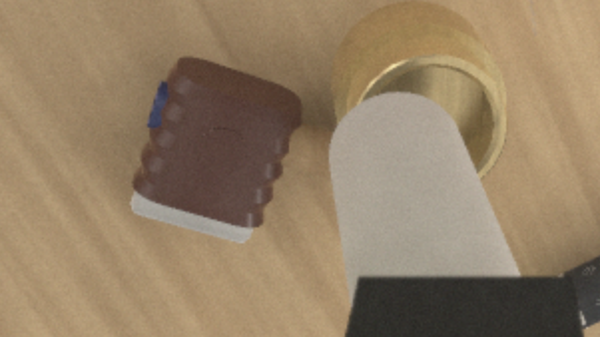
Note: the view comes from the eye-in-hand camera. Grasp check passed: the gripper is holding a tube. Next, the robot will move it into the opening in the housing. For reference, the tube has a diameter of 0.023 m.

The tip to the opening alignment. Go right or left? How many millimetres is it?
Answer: 7 mm right
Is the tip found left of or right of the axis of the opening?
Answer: left
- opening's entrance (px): [430, 130]
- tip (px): [396, 155]
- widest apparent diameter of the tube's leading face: 134 px
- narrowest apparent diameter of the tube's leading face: 121 px
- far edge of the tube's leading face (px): [415, 211]
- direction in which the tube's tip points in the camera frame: [-0.19, -0.43, 0.88]
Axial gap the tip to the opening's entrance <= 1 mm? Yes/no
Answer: no
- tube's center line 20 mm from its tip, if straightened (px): [411, 207]
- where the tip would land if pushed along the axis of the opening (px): [390, 133]
